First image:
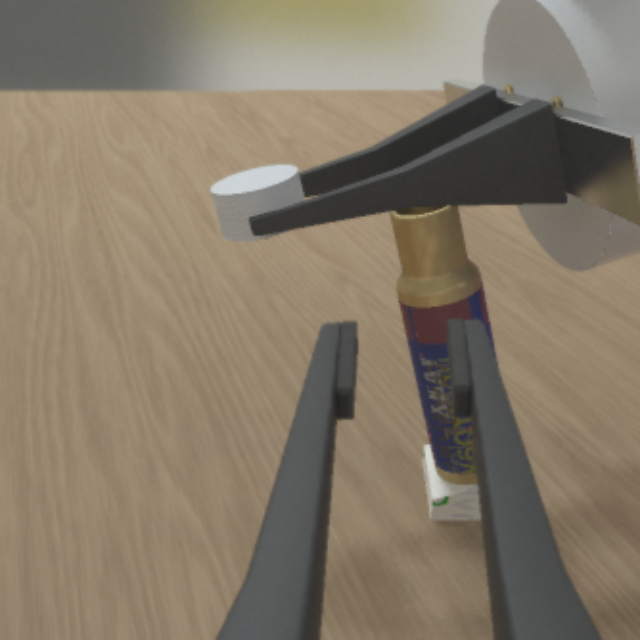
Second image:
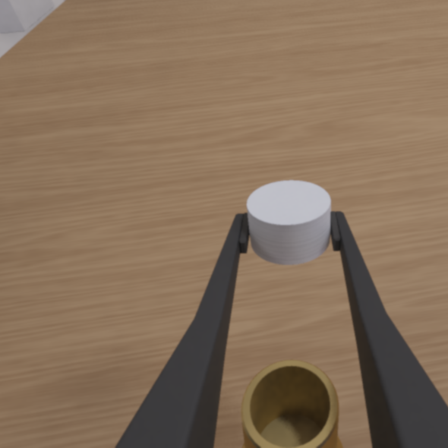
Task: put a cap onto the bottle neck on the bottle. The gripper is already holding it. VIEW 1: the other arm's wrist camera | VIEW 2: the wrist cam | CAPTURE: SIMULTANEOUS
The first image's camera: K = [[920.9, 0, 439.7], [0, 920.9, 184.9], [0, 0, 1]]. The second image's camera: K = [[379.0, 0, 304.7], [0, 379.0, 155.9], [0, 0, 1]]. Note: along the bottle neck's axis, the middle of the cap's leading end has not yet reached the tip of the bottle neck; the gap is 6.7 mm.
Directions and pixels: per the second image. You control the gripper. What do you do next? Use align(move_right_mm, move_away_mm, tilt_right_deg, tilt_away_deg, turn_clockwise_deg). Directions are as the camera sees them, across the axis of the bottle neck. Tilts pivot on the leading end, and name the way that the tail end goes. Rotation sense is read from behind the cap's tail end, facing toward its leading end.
align(-1.1, -44.2, 1, 0, 0)
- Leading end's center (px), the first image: (266, 225)
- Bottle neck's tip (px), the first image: (423, 205)
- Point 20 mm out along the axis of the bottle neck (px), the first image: (409, 138)
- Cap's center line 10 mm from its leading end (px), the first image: (257, 190)
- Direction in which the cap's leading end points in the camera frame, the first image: [0.18, 0.94, 0.29]
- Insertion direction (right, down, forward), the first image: [0.19, 0.94, 0.27]
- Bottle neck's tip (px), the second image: (290, 402)
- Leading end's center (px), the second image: (290, 238)
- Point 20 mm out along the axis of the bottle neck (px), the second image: (288, 331)
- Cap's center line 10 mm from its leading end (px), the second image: (289, 210)
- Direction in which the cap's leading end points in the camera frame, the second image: [0.02, 0.91, 0.42]
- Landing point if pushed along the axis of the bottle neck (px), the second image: (290, 256)
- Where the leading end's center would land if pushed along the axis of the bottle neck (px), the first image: (271, 248)
